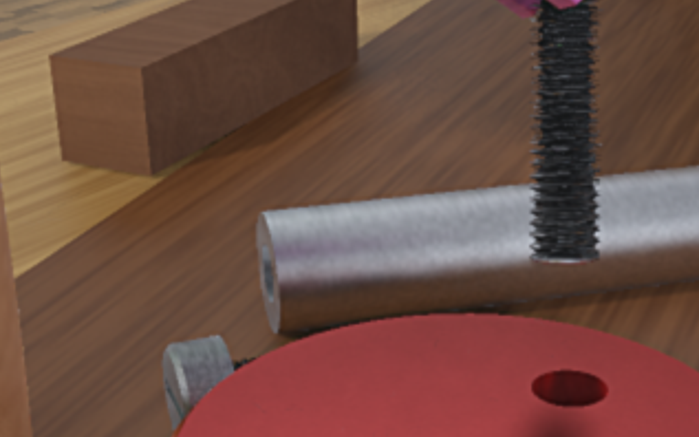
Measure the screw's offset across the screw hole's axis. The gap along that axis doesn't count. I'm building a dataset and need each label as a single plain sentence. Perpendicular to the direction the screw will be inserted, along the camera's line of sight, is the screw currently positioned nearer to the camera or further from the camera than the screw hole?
It is positioned further from the camera.

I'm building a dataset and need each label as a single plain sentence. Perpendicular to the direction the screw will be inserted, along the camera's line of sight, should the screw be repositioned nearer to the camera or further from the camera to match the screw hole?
It should be repositioned nearer to the camera.

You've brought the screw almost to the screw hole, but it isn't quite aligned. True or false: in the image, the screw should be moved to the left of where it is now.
False

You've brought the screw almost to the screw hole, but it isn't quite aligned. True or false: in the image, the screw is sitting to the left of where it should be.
True

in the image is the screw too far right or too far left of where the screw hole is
too far left

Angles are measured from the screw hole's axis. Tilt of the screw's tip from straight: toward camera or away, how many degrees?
Toward, 16°

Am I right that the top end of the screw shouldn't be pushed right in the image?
No
